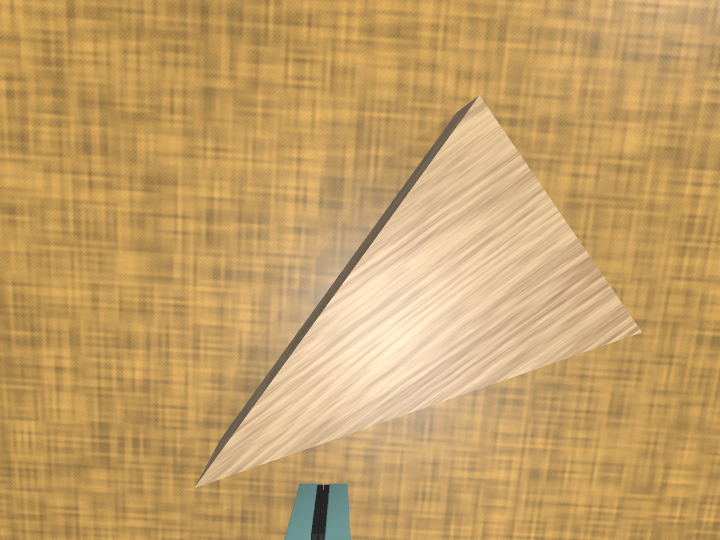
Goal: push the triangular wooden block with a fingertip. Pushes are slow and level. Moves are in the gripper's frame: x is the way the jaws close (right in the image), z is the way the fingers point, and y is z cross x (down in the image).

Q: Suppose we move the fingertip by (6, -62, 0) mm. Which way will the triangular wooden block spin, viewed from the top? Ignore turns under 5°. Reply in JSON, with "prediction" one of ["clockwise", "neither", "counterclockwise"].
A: {"prediction": "clockwise"}

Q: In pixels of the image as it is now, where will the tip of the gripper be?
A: (343, 310)

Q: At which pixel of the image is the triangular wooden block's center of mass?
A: (425, 302)

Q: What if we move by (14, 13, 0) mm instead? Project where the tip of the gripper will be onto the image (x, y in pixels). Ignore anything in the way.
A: (368, 538)

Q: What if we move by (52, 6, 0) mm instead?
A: (489, 517)
